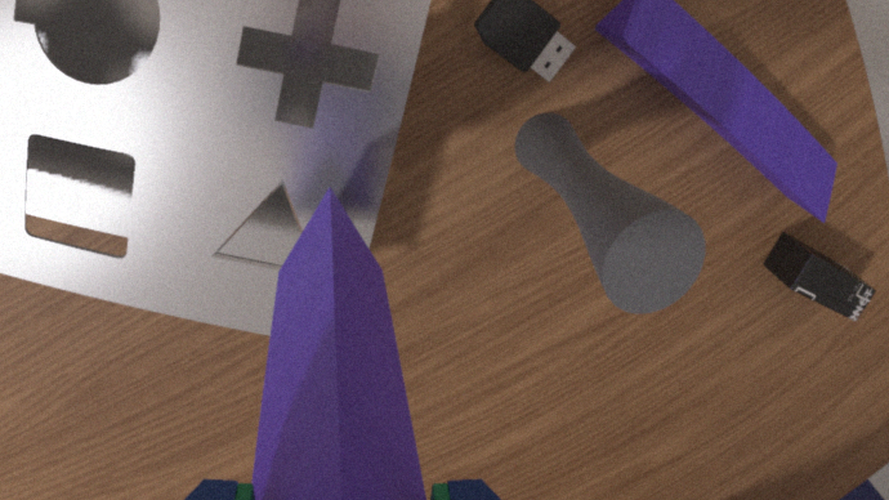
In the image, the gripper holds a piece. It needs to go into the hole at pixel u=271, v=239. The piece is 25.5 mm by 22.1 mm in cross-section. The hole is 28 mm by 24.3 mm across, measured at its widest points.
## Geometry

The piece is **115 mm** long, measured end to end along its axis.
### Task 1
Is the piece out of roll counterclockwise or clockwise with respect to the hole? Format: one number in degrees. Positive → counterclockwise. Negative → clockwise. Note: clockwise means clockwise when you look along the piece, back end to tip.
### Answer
12
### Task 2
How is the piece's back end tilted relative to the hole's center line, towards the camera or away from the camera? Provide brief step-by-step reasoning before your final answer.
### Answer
Tip at (330, 241)
50 mm back along its center line: (333, 353)
If it were straight, that would be at (329, 365)
The difference has a component of 11.8 px towards the camera
At about 4.52 px/mm, that's 11.8 / 4.52 = 2.6 mm
Its back end leans asin(2.6 / 50) = 3° that way, so its tip points away from the camera
=> Towards
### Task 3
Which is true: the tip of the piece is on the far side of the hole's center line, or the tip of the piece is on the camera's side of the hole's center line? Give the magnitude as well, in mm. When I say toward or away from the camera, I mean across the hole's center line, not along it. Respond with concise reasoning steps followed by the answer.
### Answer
Tip at (330, 241), hole at (271, 239)
Gap along the axis ≈ 15.7 mm
Pushed straight in, it lands at (330, 215)
Its miss has a component of 30.2 px towards the camera
Scale that way ≈ 3.38 px/mm
Offset = 30.2 / 3.38 = 8.9 mm
=> 8.9 mm to the camera's side
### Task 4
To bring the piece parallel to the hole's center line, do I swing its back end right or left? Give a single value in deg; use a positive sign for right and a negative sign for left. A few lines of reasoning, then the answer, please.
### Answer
Tip at (330, 241)
50 mm back along its center line: (333, 353)
If it were straight, that would be at (329, 365)
The difference has a component of 3.1 px right
At about 5.68 px/mm, that's 3.1 / 5.68 = 0.5 mm
Its back end leans asin(0.5 / 50) = 1° that way, so its tip points left
=> -1
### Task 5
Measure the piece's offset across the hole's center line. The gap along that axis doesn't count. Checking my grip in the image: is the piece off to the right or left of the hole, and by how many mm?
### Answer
Right, 15.1 mm
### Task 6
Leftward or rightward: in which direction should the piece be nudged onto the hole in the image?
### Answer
Leftward
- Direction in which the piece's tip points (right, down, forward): [-0.03, -0.25, 0.97]
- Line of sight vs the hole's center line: 27°
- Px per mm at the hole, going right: 3.7
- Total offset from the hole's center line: 17.5 mm
